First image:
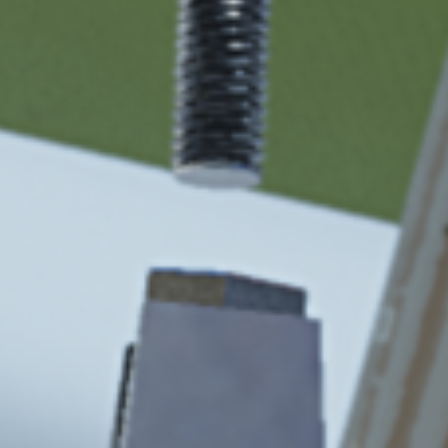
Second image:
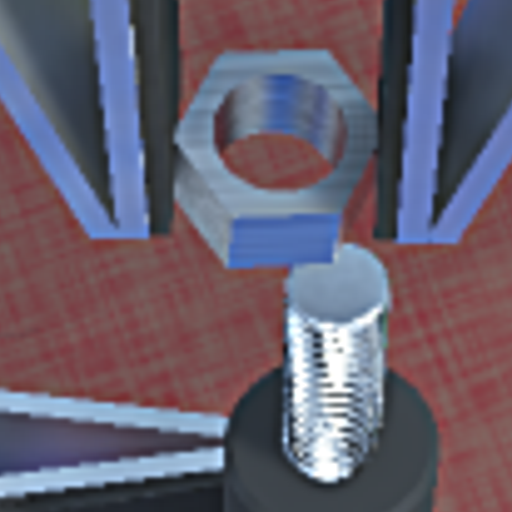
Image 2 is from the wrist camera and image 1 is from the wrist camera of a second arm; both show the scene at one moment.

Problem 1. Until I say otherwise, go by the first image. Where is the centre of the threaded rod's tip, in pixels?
(216, 179)
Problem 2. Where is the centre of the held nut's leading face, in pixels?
(229, 282)
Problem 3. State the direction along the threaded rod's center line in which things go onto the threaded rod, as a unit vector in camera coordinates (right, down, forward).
[0.06, -0.97, 0.23]
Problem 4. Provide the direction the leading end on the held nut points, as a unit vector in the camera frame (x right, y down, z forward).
[0.15, -0.98, 0.15]
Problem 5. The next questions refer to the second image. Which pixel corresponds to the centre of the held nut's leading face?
(272, 188)
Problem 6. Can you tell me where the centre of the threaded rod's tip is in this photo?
(338, 283)
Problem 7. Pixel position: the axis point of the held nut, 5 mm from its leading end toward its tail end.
(279, 133)
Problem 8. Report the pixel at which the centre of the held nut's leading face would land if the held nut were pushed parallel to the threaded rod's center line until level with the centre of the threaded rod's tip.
(272, 272)
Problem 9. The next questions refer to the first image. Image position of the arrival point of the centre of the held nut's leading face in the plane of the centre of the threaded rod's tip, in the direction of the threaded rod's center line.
(234, 166)
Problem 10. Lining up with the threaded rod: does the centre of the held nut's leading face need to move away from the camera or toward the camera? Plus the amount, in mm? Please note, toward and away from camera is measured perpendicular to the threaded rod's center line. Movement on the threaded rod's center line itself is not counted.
away, 3.6 mm
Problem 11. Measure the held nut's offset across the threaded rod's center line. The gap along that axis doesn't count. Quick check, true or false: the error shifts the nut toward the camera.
True
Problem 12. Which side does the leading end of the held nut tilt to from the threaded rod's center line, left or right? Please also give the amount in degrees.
right, 5°
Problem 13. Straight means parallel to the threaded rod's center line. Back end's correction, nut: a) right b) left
a
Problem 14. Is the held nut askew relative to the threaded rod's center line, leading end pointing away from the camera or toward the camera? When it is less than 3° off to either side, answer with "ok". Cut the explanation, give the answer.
toward
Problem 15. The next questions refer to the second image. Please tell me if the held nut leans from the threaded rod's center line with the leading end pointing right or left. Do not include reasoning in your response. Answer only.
left
